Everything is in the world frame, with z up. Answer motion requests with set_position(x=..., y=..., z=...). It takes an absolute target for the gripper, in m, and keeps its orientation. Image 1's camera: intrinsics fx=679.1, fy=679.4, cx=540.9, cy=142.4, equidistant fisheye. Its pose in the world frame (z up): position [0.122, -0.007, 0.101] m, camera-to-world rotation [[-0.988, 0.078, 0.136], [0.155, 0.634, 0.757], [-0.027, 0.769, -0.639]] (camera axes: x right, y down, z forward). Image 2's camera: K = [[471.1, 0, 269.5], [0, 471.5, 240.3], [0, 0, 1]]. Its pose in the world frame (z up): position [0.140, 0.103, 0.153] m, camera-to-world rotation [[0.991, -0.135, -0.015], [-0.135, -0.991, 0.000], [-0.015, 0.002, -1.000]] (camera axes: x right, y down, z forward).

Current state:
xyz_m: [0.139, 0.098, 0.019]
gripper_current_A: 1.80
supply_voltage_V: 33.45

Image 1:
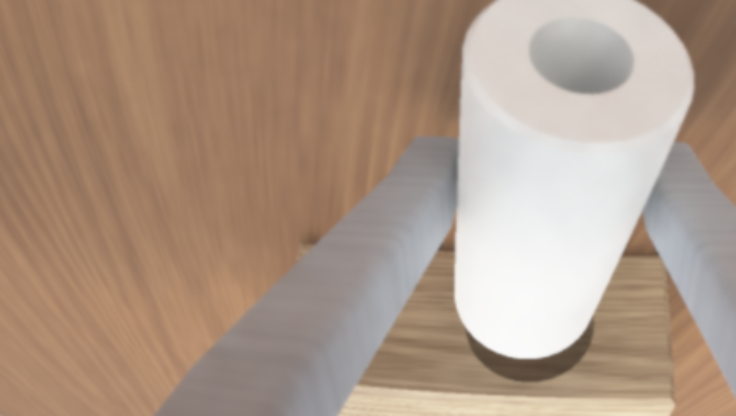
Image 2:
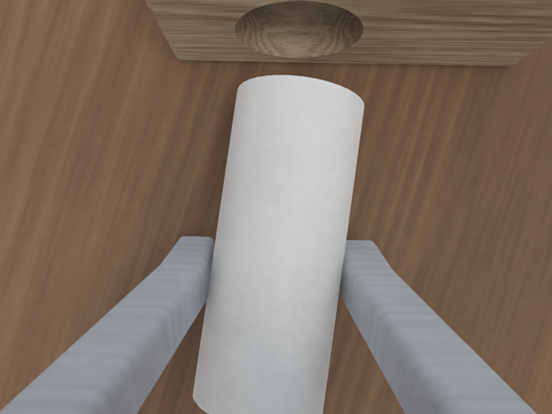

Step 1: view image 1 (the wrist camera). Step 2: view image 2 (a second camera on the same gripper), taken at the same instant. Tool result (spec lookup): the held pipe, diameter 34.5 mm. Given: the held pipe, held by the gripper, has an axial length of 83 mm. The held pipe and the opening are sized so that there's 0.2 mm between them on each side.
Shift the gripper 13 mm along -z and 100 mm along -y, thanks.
set_position(x=0.139, y=-0.002, z=0.006)
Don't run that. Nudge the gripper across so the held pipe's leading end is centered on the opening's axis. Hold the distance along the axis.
set_position(x=0.138, y=0.098, z=0.019)
